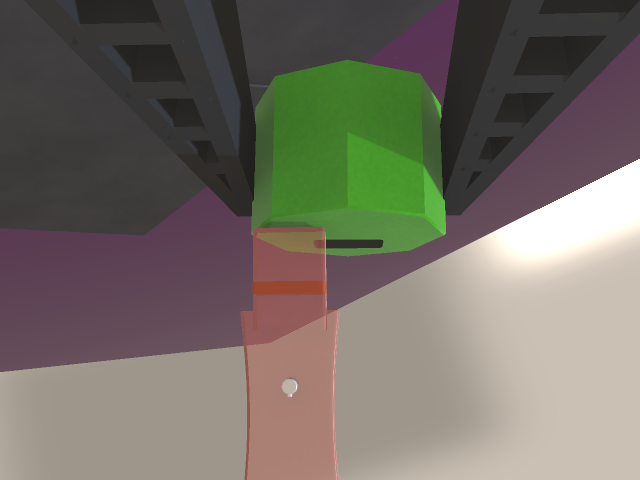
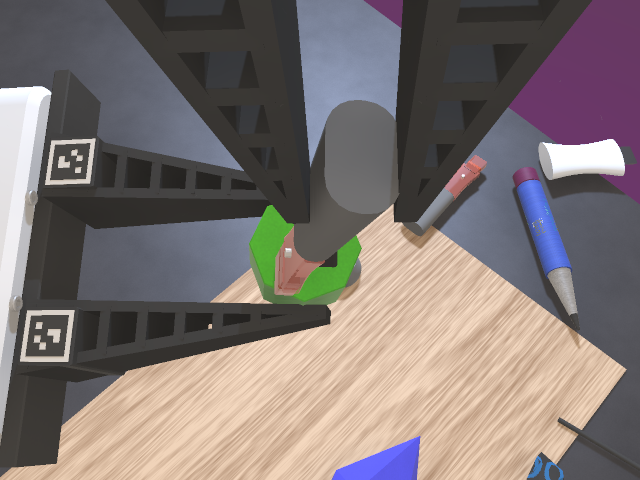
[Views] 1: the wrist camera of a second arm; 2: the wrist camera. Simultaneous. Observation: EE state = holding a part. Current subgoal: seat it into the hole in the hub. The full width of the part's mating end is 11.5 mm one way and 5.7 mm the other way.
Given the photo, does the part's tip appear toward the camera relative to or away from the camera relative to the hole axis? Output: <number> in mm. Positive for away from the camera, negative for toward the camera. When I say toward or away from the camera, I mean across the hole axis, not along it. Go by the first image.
-11.7
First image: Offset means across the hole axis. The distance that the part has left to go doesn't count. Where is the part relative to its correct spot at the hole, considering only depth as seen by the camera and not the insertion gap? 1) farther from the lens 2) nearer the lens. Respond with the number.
2
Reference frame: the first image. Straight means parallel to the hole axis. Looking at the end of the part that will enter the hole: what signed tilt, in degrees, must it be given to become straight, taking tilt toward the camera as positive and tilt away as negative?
-6°
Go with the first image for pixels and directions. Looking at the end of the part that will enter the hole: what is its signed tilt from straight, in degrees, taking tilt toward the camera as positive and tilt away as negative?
6°
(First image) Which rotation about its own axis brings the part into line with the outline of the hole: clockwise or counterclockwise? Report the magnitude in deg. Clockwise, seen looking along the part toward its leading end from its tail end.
0 degrees
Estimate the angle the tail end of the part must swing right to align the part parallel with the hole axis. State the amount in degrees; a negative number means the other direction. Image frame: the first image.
-1
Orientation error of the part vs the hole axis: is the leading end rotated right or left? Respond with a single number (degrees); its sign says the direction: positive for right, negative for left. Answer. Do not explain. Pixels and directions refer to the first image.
-1
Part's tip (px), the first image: [289, 229]
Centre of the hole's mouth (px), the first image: [348, 244]
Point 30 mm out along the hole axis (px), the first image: [349, 416]
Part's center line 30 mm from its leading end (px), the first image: [291, 419]
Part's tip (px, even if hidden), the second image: [284, 276]
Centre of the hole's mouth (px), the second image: [326, 246]
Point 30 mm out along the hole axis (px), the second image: [338, 215]
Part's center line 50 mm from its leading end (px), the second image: [318, 223]
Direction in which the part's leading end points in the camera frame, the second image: [-0.19, 0.28, 0.94]
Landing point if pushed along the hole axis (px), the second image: [284, 276]
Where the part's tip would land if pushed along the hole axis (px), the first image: [289, 226]
